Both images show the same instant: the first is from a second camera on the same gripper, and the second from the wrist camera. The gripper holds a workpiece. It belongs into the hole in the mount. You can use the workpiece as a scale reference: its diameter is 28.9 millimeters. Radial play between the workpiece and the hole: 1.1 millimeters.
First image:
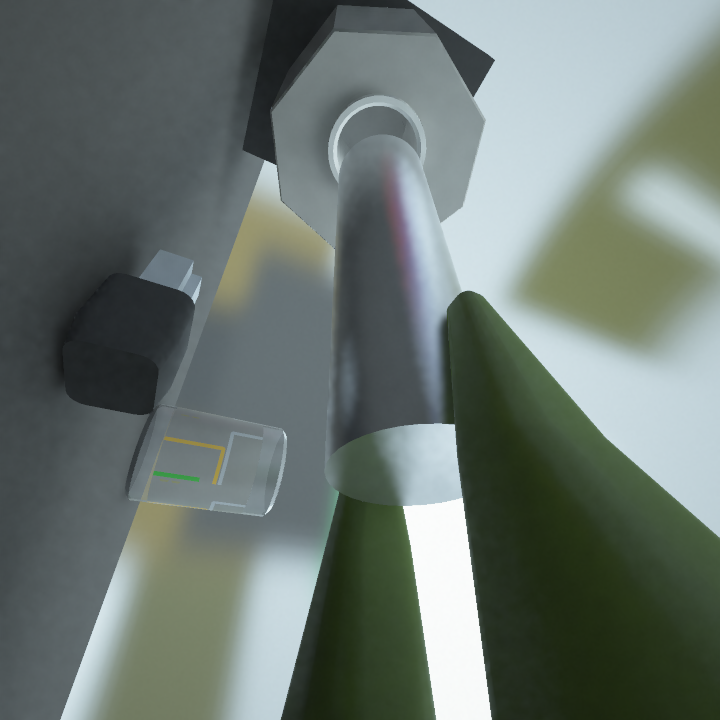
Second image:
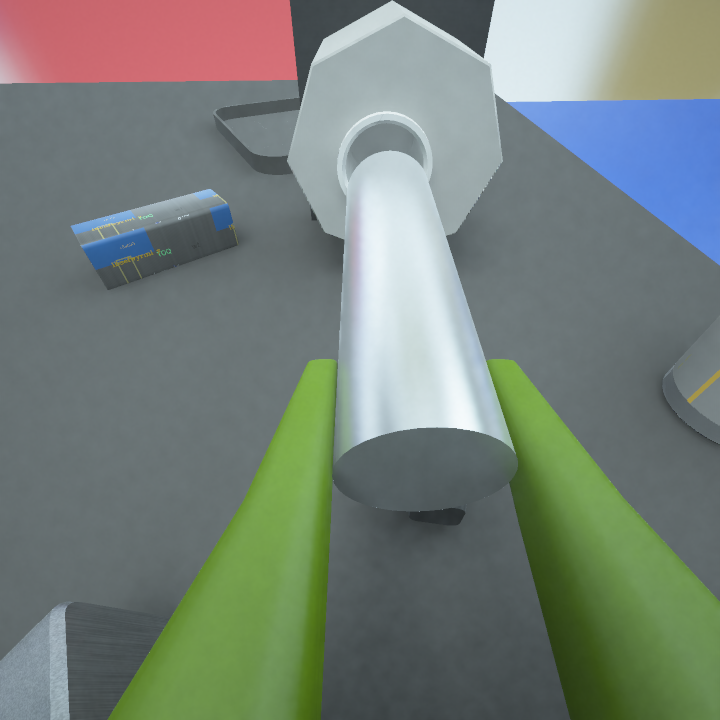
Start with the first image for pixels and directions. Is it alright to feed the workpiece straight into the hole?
Yes. It's lined up and straight, so slide it straight in.

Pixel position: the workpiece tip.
(380, 181)

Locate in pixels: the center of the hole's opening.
(377, 154)

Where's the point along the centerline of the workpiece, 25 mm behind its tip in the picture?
(385, 217)

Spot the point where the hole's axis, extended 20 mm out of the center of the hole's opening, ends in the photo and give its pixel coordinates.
(379, 176)

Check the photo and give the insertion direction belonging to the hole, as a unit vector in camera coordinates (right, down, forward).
[-0.02, -0.75, 0.66]

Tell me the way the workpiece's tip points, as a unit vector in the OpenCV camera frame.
[-0.02, -0.75, 0.66]

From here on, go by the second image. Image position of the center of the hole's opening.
(384, 169)

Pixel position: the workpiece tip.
(387, 195)

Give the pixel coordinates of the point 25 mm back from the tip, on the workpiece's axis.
(392, 230)

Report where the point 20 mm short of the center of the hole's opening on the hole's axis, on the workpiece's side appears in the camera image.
(387, 190)

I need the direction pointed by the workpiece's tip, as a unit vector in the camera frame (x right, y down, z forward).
[0.00, -0.73, 0.68]

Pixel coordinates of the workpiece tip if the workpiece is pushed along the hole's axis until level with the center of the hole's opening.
(384, 169)

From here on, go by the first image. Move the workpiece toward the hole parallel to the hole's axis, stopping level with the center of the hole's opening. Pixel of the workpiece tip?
(377, 154)

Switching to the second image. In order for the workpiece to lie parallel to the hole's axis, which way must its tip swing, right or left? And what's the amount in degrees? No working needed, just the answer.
0 deg
